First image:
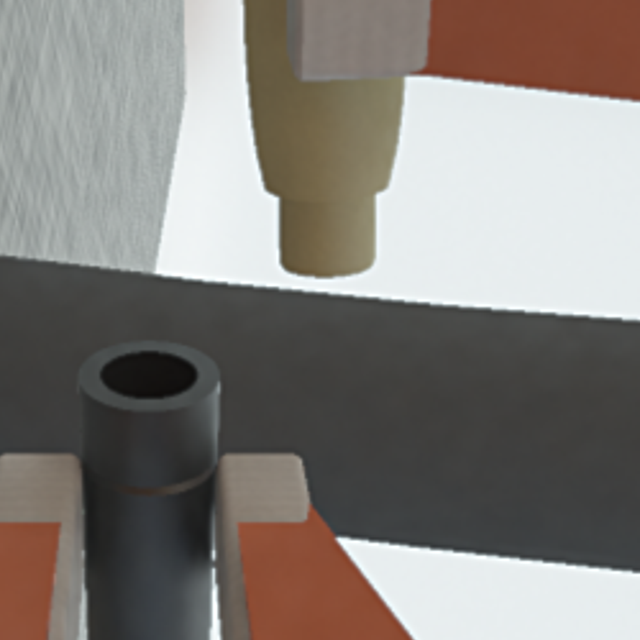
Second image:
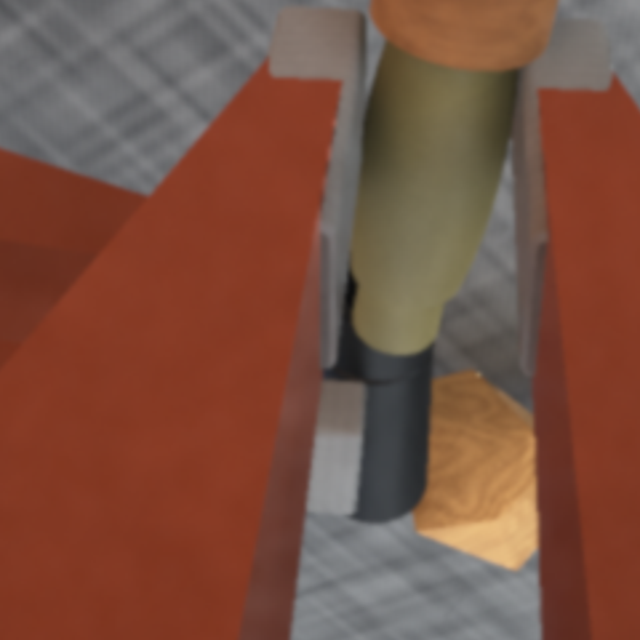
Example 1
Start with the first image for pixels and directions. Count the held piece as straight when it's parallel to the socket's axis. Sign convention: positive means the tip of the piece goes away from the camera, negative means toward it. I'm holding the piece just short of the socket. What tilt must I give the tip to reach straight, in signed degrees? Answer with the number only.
7.8
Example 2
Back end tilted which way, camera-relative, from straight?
Away from the camera.
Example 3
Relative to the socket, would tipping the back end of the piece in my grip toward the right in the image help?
Yes
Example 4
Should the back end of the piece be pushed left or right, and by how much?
Right, 4.1°
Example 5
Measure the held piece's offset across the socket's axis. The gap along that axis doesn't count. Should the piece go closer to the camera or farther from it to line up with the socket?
Closer
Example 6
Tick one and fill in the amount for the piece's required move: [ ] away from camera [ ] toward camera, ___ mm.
Toward camera, 3.8 mm
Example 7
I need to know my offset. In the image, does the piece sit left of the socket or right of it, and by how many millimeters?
Right of it, 16.6 mm
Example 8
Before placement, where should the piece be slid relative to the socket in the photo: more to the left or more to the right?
It should be slid more to the left.
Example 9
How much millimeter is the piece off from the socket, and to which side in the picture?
16.6 mm to the right
